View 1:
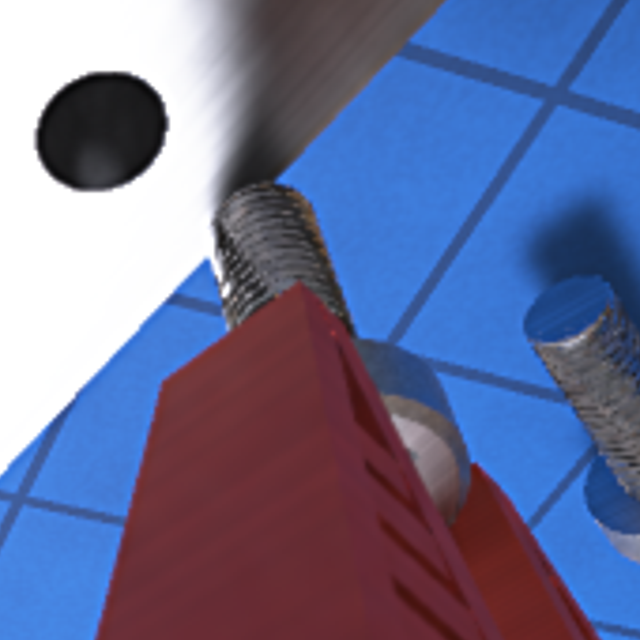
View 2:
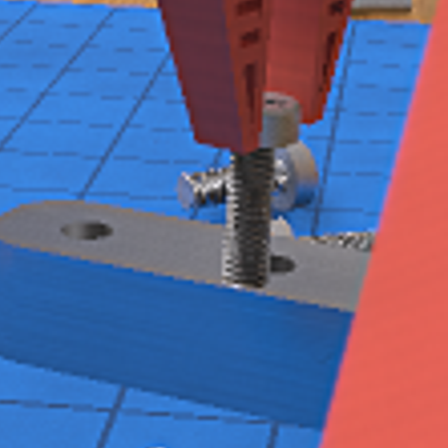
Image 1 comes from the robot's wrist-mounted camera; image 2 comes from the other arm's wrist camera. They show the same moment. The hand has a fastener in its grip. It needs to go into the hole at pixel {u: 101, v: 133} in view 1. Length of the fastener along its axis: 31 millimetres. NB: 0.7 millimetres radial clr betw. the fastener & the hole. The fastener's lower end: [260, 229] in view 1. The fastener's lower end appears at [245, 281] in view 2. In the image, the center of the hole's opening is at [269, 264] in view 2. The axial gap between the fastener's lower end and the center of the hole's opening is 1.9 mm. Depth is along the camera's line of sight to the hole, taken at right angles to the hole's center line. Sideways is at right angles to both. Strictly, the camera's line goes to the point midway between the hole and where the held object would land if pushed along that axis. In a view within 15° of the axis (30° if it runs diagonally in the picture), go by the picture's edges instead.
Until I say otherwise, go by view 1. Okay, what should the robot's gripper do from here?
Tilt the fastener's tail end 2° further from the camera, pivoting on its tip. Move the fastener 8.8 mm to the left and 10.7 mm nearer to the camera. Then guide it straight in.
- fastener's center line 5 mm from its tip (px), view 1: [271, 267]
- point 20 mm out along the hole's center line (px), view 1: [138, 301]
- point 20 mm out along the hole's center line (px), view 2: [273, 152]
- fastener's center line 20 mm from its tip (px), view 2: [252, 163]
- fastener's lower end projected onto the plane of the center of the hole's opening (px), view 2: [244, 292]
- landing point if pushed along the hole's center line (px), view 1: [255, 215]
